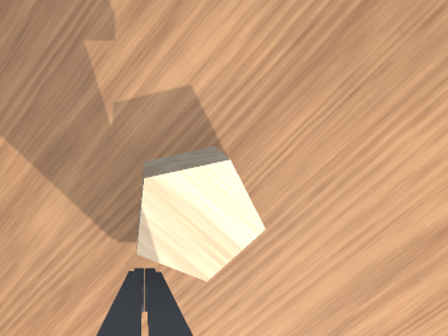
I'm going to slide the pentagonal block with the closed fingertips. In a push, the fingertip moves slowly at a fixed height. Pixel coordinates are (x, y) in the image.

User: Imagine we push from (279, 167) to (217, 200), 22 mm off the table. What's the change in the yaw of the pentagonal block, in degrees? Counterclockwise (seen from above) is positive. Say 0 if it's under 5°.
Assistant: 0
